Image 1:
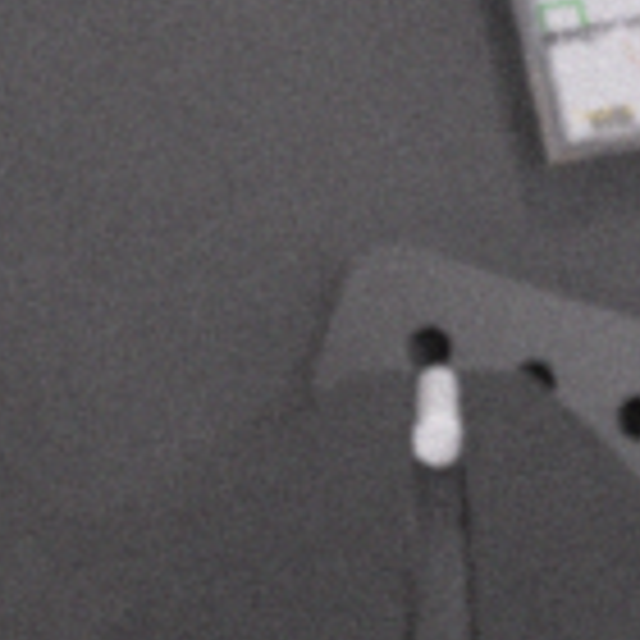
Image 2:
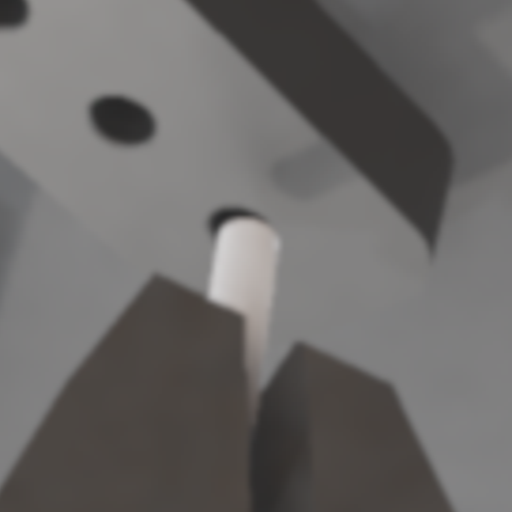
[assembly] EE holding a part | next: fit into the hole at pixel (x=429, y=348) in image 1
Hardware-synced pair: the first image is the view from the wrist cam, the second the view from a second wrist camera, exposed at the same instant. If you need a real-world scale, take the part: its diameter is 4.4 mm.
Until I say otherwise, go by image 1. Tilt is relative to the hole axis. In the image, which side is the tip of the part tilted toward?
Right
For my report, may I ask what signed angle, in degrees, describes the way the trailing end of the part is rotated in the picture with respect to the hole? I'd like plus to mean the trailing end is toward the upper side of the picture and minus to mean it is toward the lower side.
-10°
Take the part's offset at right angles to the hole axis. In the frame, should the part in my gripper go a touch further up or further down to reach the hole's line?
up
